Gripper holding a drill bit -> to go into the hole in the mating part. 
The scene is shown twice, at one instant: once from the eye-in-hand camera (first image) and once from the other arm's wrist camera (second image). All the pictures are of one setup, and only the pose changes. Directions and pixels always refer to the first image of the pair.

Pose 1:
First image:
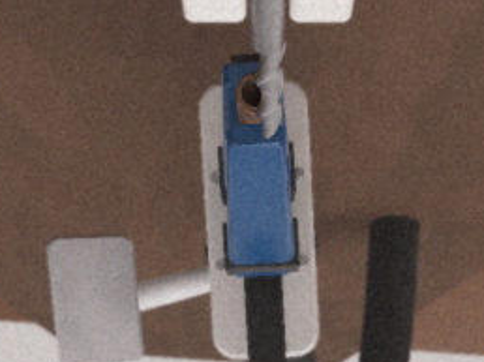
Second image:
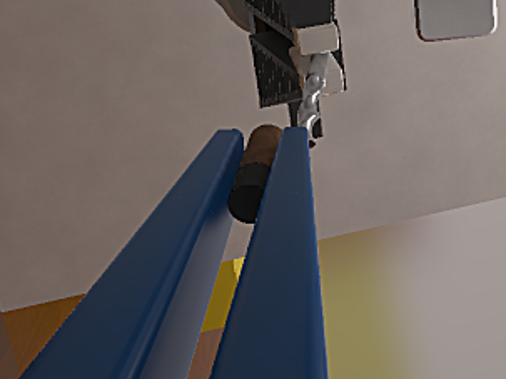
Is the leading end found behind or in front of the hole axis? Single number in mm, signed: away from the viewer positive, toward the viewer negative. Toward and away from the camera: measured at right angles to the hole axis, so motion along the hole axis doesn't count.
-7
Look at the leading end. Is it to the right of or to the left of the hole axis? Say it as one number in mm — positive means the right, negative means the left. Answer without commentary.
2
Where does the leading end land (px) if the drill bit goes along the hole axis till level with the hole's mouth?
(267, 127)

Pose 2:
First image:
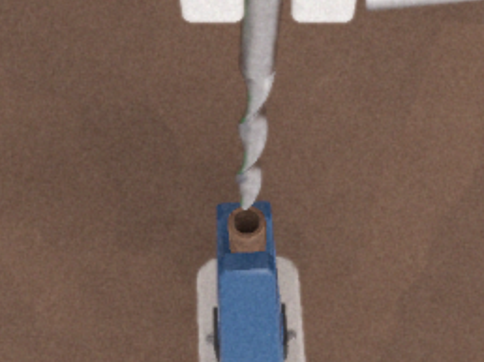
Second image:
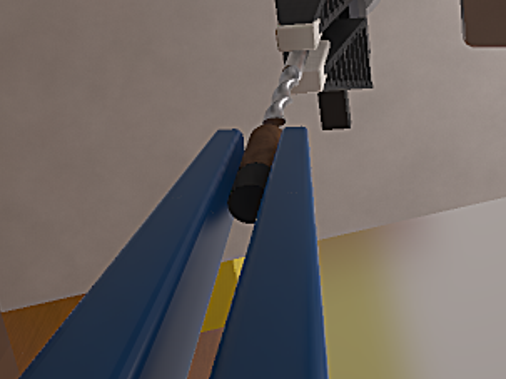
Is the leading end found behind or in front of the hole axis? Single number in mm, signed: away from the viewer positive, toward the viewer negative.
0
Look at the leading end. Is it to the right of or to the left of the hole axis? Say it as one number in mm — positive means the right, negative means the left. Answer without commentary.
0
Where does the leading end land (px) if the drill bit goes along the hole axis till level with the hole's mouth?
(246, 221)

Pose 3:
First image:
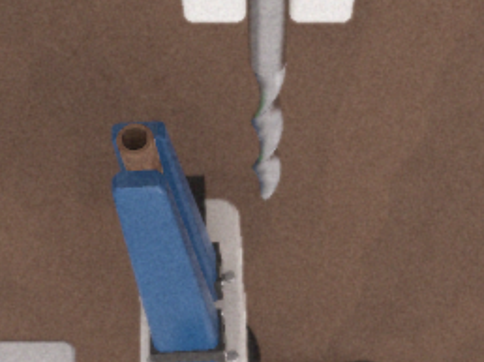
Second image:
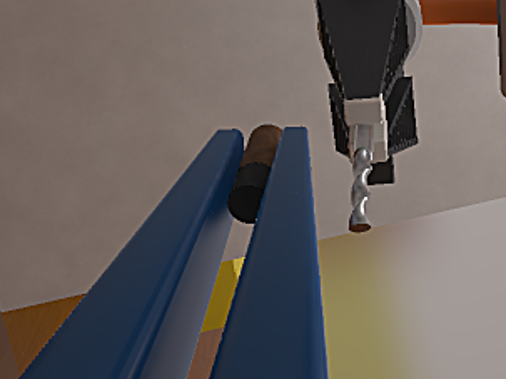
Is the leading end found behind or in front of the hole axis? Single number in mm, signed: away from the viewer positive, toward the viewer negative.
-22
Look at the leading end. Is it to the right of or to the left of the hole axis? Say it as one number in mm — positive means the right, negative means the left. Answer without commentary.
26
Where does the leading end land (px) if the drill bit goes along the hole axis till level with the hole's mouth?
(266, 207)

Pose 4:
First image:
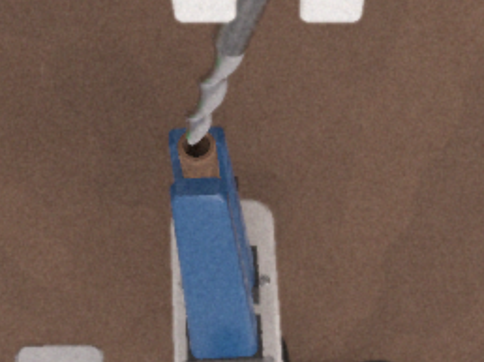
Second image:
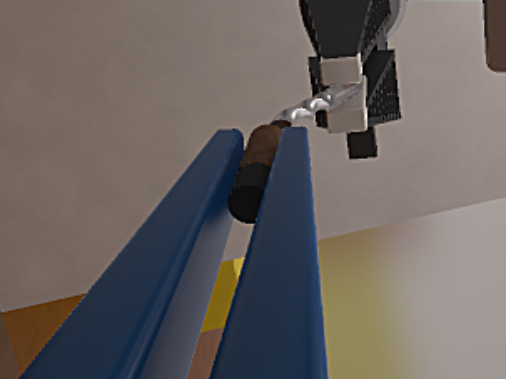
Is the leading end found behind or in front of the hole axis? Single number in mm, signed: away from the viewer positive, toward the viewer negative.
-2
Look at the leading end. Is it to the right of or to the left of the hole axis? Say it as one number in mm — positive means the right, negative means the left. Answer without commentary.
0
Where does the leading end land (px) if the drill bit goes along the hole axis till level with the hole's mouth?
(196, 152)

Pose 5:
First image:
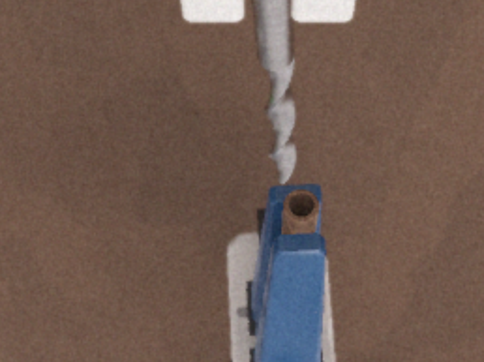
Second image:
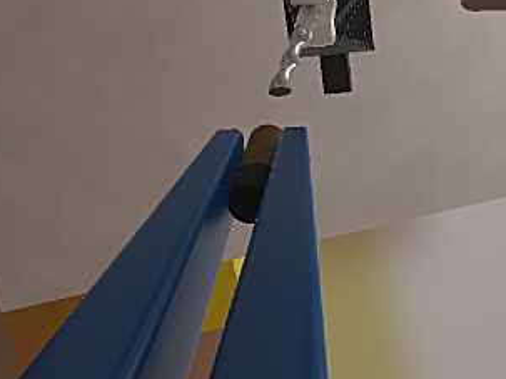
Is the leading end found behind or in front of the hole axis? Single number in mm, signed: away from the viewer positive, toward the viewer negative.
-2
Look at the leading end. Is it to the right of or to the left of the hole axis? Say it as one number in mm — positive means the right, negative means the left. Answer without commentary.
-5
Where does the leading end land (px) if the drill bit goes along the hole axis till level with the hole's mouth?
(281, 209)
